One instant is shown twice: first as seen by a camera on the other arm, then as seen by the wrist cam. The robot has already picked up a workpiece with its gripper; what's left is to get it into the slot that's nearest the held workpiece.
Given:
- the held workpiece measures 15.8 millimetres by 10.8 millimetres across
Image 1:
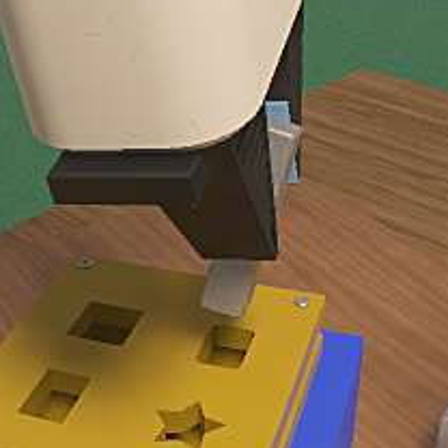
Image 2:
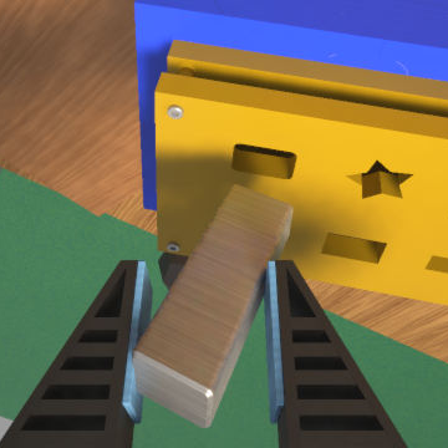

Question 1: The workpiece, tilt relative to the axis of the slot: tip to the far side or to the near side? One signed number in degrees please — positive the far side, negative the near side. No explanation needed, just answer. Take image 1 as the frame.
-12
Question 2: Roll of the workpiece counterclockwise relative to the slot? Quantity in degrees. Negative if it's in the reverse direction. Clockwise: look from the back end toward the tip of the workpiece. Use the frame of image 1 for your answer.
3
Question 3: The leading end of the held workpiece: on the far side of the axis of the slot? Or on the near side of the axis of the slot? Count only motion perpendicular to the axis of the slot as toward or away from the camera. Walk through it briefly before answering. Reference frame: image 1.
Image 1: tip at (225, 303), slot at (225, 346)
Image 2: tip at (261, 208), slot at (263, 161)
Let g be the gap along the axis, d the offset away from image 1's camera, and s the offset to the right in image 1
s ≈ 0.1 mm
In image 1 it looks 10.5 mm out along the axis: 0.79 g + 0.62 d = 10.5
In image 2 it looks 0.8 mm across the axis (right is positive): -0.97 d - 0.26 s = 0.8
Solving: g = 14.0 mm, d = -0.9 mm
So: near side
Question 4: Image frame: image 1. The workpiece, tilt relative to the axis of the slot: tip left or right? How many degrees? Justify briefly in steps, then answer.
Tip at (225, 303)
30 mm back along its center line: (259, 188)
If it were straight, that would be at (225, 194)
The difference has a component of 34.6 px right
At about 4.34 px/mm, that's 34.6 / 4.34 = 8.0 mm
Its back end leans asin(8.0 / 30) = 15° that way, so its tip points left
So: 15° left
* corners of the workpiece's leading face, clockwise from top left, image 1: (213, 287), (249, 299), (238, 319), (200, 306)
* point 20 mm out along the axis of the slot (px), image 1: (225, 281)
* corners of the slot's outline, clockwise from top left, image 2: (234, 142), (298, 153), (291, 180), (230, 170)
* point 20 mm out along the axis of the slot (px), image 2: (255, 231)
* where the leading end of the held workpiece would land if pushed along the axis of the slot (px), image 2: (266, 161)
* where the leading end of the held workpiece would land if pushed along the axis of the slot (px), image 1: (226, 348)
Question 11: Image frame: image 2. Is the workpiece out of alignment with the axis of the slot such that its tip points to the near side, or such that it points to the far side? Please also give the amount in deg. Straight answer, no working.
12° to the far side
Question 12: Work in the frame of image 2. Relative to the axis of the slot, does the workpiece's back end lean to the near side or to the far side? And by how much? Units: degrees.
12° to the near side
